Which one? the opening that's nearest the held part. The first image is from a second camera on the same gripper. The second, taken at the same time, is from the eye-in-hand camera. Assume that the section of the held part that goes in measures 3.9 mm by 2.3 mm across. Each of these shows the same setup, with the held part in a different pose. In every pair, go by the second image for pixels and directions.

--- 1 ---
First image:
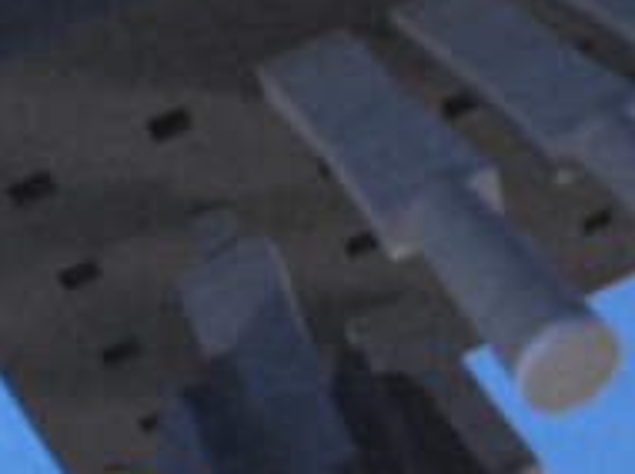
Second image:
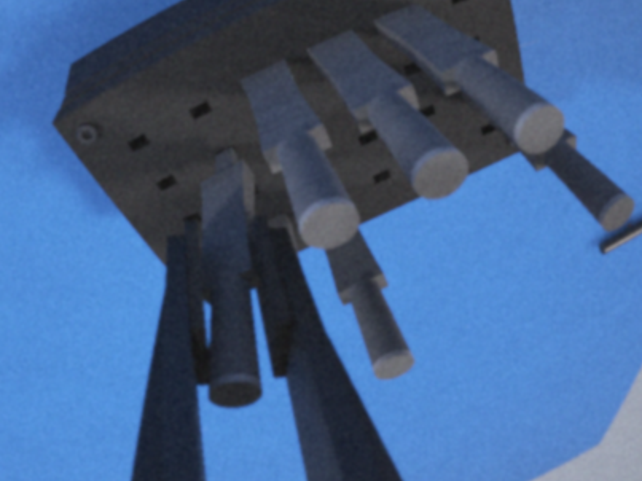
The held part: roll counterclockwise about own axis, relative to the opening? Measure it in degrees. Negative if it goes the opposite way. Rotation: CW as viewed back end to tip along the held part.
6
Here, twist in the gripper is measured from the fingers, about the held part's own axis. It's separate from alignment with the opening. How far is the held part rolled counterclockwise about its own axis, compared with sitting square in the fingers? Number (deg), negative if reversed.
32

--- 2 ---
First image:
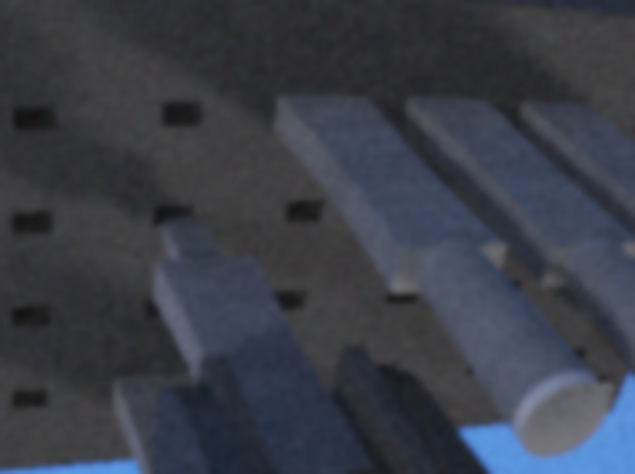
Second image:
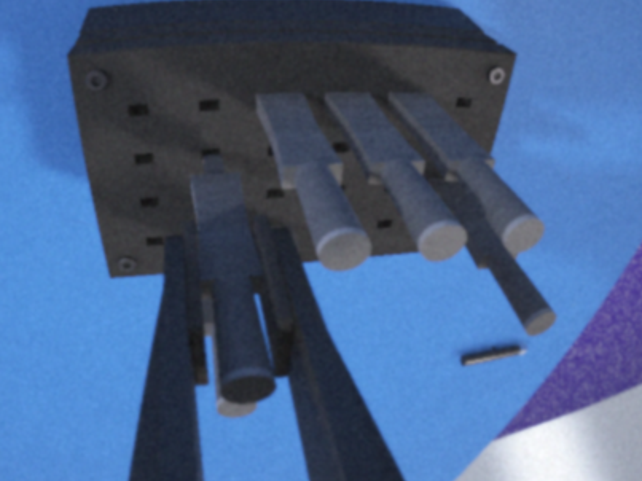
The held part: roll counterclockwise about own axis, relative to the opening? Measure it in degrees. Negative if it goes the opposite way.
0
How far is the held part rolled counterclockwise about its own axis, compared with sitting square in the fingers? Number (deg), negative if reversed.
0
